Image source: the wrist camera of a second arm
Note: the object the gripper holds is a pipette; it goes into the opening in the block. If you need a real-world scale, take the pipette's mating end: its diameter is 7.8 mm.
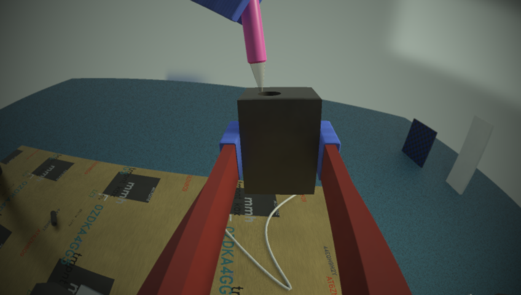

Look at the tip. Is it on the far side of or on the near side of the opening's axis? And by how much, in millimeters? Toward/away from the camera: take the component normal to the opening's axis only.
Hard to tell from this view: somewhere between 6 mm to the near side and 6 mm to the far side. I'd look again from closer, or from another side.

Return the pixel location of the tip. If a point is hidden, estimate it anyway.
[261, 91]

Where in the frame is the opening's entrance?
[269, 93]

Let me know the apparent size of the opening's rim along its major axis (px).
23 px

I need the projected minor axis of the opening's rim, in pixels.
4 px

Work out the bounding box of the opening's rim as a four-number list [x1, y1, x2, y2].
[257, 91, 281, 95]

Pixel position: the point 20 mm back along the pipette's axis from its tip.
[256, 53]

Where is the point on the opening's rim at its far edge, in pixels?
[269, 91]

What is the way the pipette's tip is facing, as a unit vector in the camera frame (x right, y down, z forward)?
[0.13, 0.91, 0.40]

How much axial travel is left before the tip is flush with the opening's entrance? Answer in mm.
1 mm

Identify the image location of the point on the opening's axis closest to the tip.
[269, 91]

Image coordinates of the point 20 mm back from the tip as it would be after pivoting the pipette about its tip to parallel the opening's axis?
[259, 53]

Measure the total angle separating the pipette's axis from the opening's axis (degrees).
5°
